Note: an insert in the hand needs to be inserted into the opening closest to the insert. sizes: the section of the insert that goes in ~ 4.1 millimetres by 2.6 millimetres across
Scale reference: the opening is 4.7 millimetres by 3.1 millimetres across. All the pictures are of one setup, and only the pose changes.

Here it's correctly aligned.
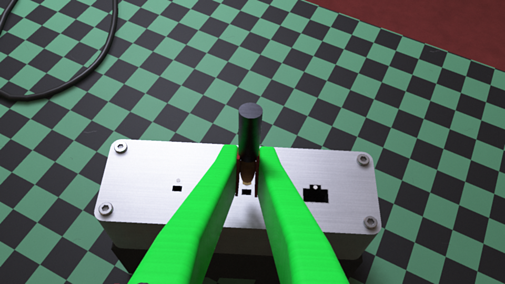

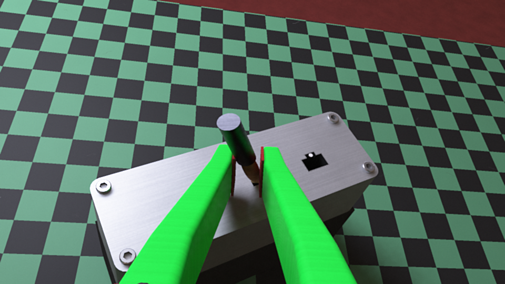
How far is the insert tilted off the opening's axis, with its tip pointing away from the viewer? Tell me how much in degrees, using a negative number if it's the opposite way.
16

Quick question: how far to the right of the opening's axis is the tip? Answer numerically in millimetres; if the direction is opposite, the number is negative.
0.2

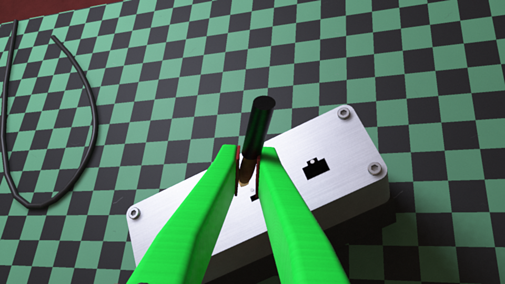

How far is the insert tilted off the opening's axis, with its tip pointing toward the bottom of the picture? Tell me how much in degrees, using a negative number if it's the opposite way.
12

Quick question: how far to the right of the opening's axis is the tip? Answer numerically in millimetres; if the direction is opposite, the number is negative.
0.0

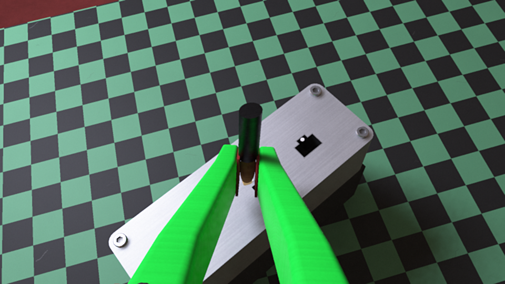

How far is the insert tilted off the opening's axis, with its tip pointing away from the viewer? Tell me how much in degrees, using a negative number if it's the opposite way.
-4

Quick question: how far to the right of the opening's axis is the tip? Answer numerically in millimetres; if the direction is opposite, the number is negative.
-4.7

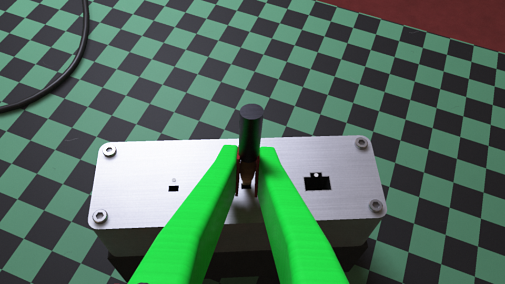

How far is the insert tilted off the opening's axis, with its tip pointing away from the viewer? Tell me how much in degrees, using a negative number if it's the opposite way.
0

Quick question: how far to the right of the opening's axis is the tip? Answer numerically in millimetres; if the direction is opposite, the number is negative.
0.1

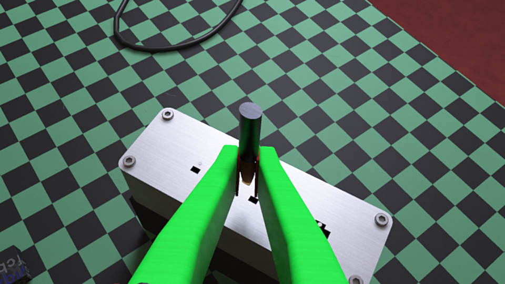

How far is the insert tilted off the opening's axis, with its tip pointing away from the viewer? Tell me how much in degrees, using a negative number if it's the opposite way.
0

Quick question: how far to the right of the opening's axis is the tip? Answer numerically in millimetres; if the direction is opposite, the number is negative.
-3.6

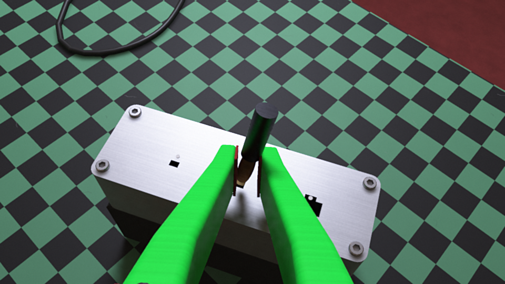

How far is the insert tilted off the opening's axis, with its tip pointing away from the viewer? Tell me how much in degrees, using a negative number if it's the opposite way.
-1

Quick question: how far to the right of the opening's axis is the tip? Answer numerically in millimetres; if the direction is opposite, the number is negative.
0.3

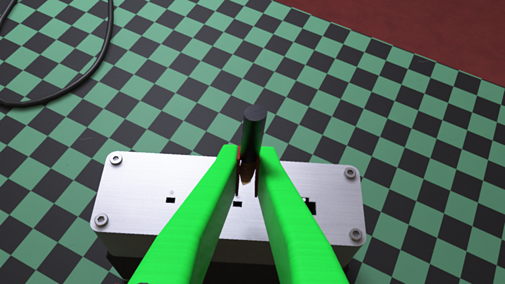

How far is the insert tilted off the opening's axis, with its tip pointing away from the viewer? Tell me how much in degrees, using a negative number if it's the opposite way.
1

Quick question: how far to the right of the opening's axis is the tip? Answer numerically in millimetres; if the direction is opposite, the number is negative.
3.2
